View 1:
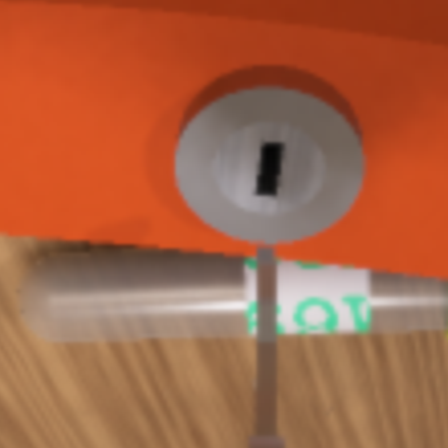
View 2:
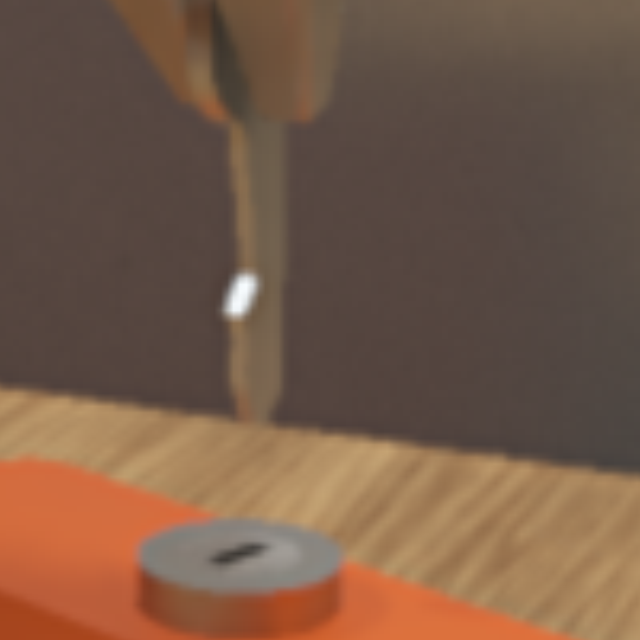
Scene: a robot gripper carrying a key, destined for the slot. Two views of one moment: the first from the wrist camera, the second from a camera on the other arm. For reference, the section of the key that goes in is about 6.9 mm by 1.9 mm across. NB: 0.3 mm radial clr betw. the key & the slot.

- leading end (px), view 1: (266, 253)
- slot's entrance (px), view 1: (269, 169)
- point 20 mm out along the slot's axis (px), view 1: (267, 277)
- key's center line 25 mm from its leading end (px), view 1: (265, 425)
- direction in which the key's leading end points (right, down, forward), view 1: [0.02, -0.77, 0.63]
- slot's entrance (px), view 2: (240, 554)
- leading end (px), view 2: (253, 423)
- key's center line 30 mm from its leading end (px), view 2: (256, 128)
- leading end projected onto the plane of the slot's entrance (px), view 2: (250, 550)
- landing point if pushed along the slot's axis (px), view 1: (268, 180)
